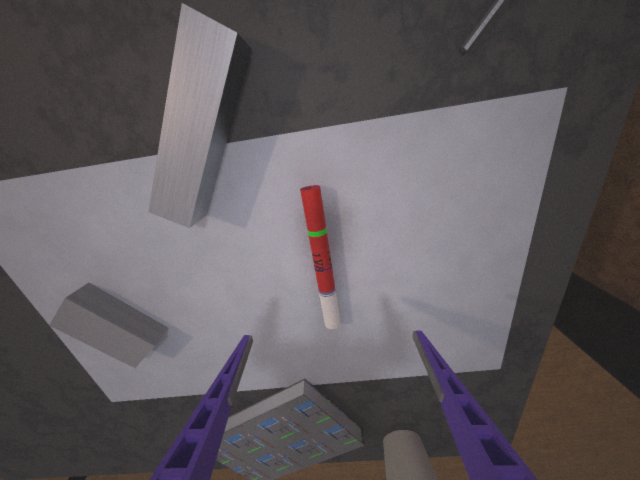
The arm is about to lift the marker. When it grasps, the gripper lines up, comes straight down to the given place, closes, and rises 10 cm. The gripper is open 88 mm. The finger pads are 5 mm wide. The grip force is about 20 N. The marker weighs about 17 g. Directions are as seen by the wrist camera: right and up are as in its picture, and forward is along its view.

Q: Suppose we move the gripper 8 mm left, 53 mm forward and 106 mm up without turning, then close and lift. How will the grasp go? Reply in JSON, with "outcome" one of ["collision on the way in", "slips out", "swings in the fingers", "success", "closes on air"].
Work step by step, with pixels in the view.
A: Open fingertips: (260, 173) and (375, 167)
Their height above the table: 5 mm
Way in: clear.
Between the pads: nothing. They close 9 mm to the side of it.
Answer: {"outcome": "closes on air"}

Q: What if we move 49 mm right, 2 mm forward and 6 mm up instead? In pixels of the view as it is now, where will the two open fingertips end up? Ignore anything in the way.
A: (339, 326) and (498, 322)

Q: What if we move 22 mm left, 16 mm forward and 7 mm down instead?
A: (224, 339) and (366, 335)

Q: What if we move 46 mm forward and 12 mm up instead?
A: (269, 297) and (388, 293)

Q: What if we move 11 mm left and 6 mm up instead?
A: (233, 327) and (392, 323)
